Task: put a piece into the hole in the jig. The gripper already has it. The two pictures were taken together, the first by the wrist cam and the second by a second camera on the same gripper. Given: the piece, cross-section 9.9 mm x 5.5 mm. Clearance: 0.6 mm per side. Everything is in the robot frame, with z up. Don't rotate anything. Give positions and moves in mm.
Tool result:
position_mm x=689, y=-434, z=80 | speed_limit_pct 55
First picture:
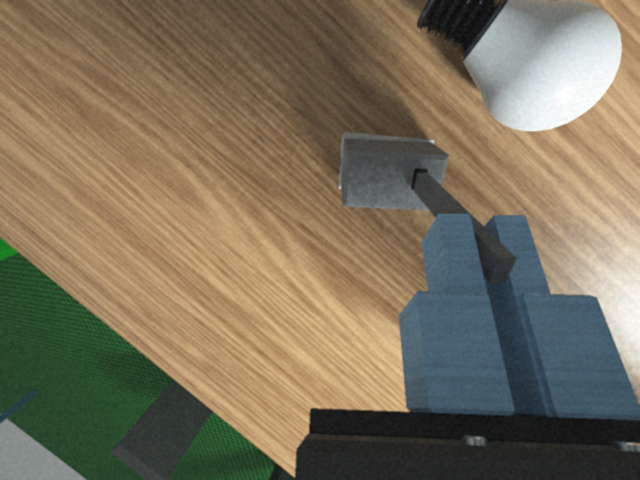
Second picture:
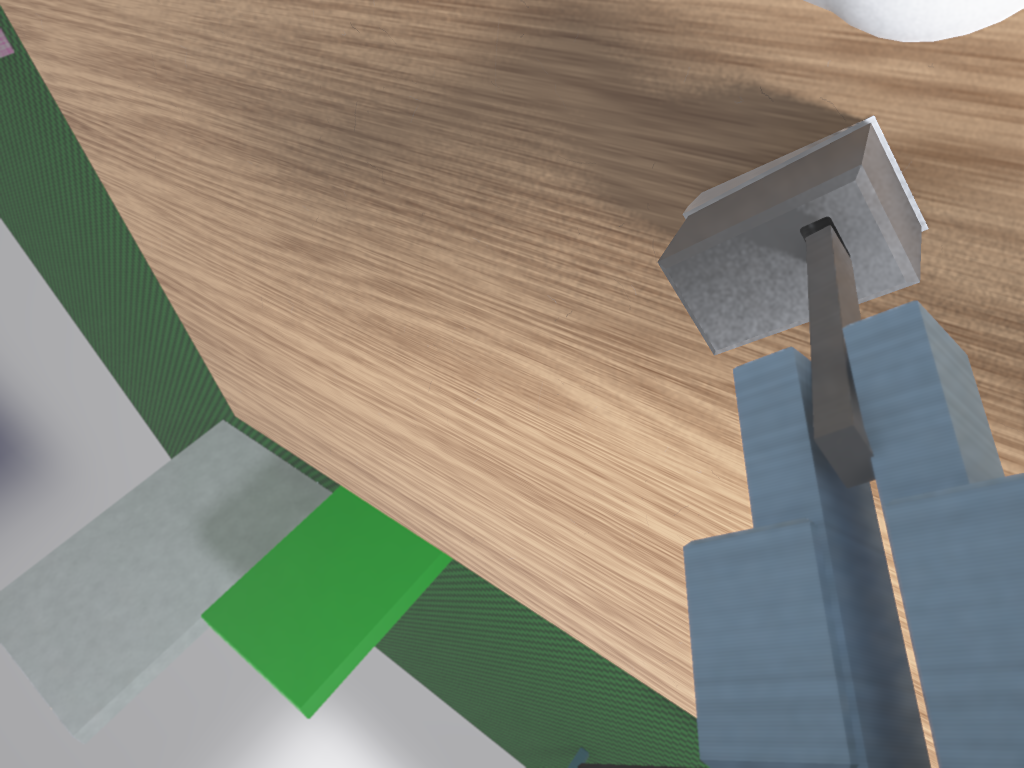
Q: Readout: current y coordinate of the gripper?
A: -434 mm
